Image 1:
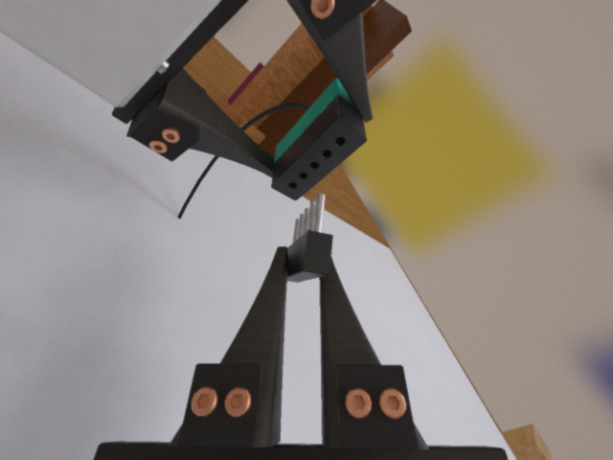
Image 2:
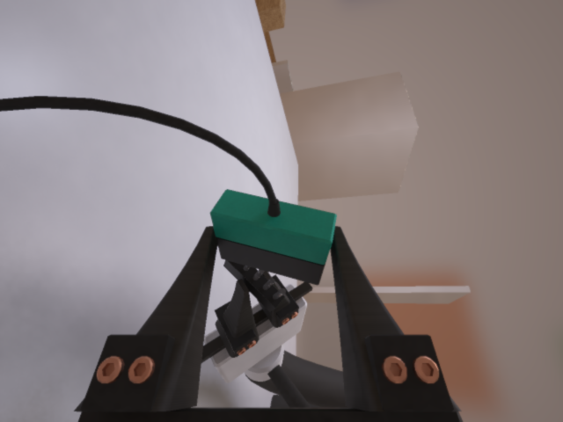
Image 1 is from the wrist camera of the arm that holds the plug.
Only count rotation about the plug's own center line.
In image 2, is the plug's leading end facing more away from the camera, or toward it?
toward

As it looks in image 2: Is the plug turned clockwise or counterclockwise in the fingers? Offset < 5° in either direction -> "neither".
counterclockwise

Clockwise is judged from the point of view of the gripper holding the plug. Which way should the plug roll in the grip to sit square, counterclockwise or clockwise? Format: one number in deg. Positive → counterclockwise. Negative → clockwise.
17

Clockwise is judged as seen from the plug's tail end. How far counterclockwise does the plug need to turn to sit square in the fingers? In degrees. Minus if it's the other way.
17

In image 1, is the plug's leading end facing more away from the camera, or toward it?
away

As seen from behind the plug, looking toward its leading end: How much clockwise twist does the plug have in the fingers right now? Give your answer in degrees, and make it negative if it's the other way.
17
